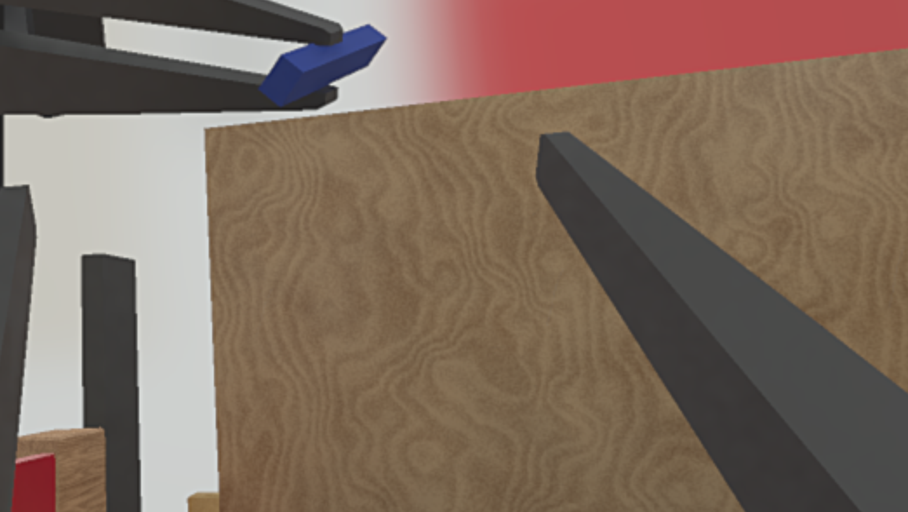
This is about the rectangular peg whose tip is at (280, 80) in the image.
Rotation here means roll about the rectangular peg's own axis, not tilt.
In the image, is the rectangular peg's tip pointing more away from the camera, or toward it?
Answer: toward
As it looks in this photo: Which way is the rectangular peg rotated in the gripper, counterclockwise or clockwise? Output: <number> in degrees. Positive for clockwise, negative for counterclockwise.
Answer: 30
